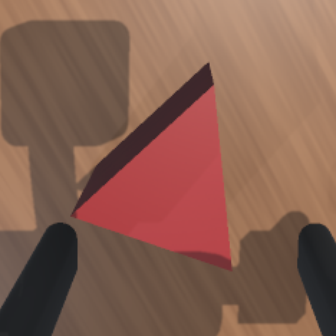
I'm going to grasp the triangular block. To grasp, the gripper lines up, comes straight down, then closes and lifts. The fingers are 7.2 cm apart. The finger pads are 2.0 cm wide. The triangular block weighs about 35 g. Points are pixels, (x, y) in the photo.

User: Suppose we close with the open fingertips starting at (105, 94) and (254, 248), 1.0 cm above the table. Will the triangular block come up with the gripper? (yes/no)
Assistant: yes
